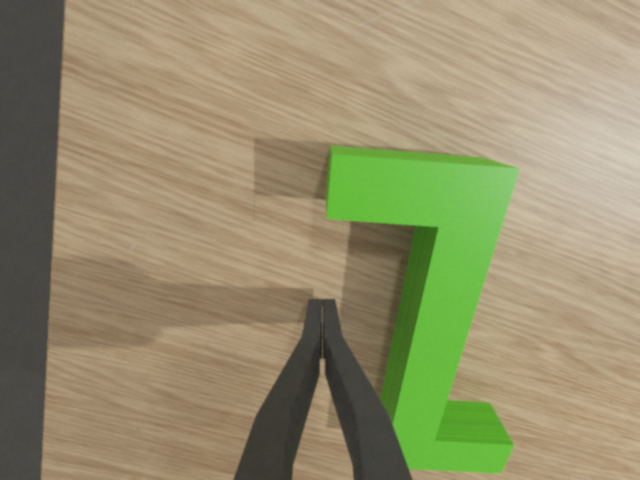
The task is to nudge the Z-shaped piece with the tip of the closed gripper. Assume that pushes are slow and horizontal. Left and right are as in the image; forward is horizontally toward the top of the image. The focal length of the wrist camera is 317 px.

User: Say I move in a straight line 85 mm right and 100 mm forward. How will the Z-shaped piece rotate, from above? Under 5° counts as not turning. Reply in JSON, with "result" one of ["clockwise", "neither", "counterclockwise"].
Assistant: {"result": "clockwise"}

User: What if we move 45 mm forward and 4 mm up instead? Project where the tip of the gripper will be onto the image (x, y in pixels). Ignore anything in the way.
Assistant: (322, 237)

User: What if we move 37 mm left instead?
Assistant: (248, 316)
